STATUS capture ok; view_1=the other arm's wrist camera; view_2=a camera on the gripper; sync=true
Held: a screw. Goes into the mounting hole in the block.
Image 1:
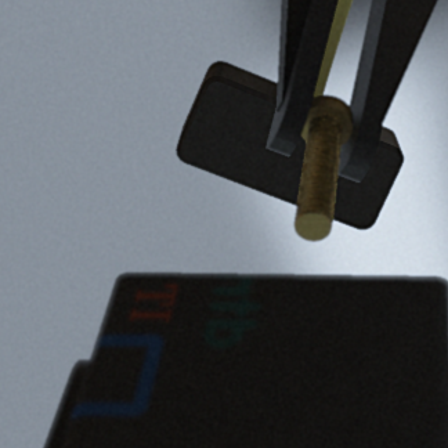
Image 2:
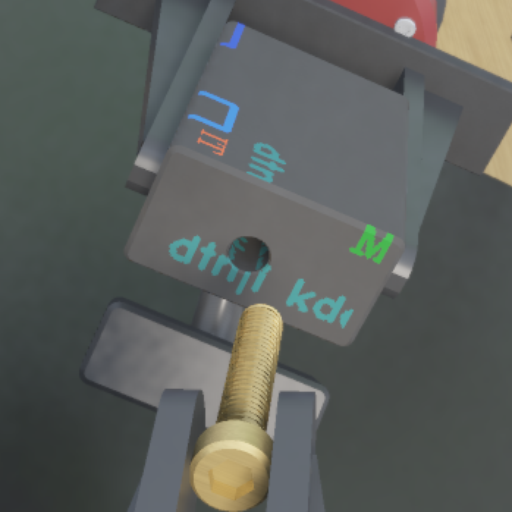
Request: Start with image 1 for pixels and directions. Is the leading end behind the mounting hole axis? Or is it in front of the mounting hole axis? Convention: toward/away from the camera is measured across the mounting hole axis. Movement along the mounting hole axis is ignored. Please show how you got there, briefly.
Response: Image 1: leading end at (312, 227), mounting hole at (273, 325)
Image 2: leading end at (261, 322), mounting hole at (248, 255)
Let g be the gap along the axis, d the offset away from image 1's camera, and s the offset to the right in image 1
s ≈ 3.6 mm
In image 1 it looks 15.0 mm out along the axis: 0.76 g - 0.65 d + 0.01 s = 15.0
In image 2 it looks 8.1 mm out along the axis: 0.56 g - 0.83 d + 0.03 s = 8.1
Solving: g = 27.1 mm, d = 8.6 mm
=> behind

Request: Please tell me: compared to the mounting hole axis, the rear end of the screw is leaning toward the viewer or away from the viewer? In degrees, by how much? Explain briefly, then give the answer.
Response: Leading end at (312, 227)
30 mm back along its center line: (326, 119)
If it were straight, that would be at (327, 107)
The difference has a component of 12.2 px away from the viewer
At about 4.47 px/mm, that's 12.2 / 4.47 = 2.7 mm
Its rear end leans asin(2.7 / 30) = 5° that way, so its leading end points toward the viewer
=> away, 5 deg

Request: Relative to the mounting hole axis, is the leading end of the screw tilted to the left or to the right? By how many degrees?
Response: left, 1 deg
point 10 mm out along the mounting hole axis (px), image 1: (281, 267)
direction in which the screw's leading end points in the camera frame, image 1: [0.00, 0.49, -0.87]
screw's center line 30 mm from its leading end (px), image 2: (232, 470)
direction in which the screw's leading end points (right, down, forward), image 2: [0.01, -0.32, 0.95]
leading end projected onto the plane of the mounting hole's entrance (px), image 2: (284, 217)
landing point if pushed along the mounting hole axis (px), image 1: (295, 372)
